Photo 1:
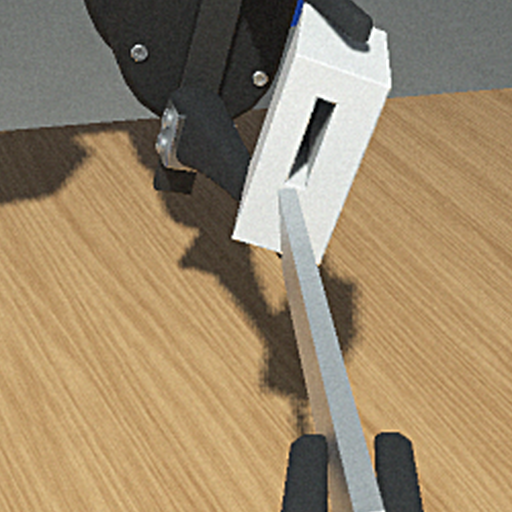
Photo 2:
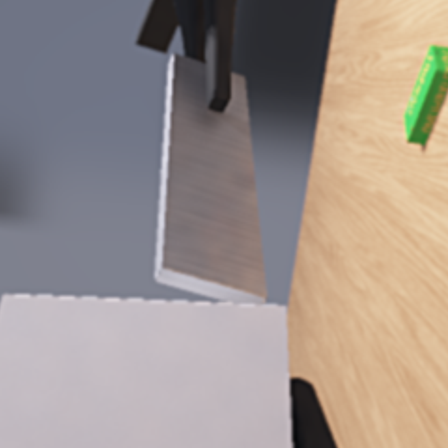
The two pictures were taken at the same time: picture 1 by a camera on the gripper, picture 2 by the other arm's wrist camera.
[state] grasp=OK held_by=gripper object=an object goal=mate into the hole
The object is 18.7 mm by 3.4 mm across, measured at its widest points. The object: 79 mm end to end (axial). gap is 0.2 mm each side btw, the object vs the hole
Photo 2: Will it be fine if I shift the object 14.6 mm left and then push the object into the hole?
Not yet. Tilt the object's back end 10.4 deg to the near side, pivoting on its tip. Twist it 20.4 deg clockwise, as seen from its back end. Then make that move, and guide it straight in.
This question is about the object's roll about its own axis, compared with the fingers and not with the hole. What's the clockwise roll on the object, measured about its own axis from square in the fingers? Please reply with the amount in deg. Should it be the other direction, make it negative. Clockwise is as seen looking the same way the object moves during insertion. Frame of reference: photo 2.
0.1
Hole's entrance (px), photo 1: (310, 144)
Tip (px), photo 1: (288, 230)
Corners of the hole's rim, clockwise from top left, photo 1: (317, 98), (336, 105), (304, 188), (286, 183)
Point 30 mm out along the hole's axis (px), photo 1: (303, 218)
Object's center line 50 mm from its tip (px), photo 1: (329, 402)
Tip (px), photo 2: (211, 289)
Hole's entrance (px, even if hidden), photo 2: (116, 329)
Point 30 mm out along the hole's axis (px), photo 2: (135, 193)
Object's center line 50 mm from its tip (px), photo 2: (208, 132)
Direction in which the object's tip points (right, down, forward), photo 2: [-0.02, 0.58, -0.82]
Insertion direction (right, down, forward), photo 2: [-0.06, 0.71, -0.70]
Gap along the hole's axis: 9.2 mm
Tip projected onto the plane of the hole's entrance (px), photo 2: (209, 336)
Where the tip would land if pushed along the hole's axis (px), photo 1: (291, 208)
